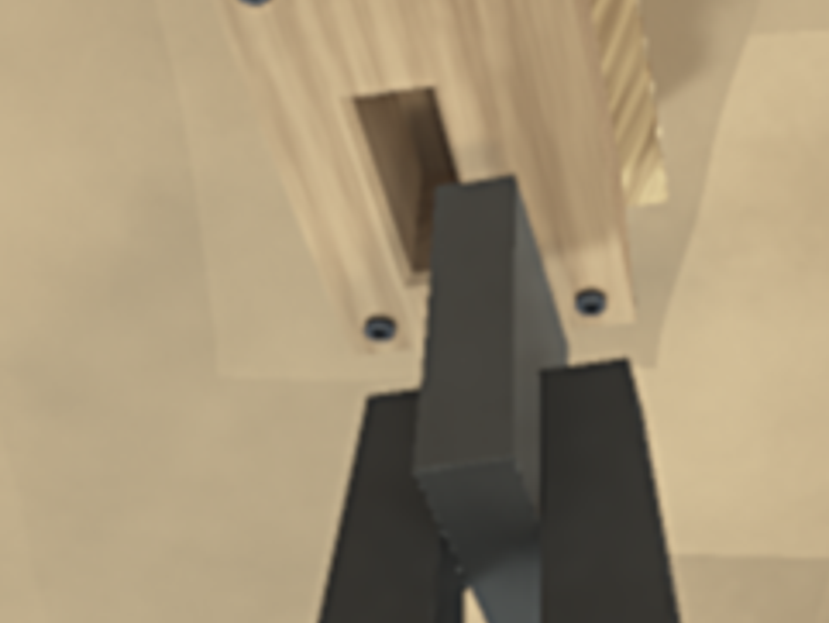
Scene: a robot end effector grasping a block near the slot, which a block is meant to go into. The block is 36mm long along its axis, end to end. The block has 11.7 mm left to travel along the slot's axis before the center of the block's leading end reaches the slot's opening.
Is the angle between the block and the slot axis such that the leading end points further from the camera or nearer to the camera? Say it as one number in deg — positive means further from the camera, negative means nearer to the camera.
-1
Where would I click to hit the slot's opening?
(420, 191)
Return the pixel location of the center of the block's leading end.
(506, 268)
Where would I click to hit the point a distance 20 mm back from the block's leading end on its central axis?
(504, 414)
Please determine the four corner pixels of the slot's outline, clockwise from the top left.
(350, 103), (432, 91), (484, 271), (410, 281)
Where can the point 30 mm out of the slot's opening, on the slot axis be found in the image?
(399, 390)
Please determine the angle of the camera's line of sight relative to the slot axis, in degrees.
43
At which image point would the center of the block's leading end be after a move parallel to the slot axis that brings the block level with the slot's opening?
(507, 199)
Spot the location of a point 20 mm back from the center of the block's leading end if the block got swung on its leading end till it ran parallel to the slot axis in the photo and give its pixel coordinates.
(503, 411)
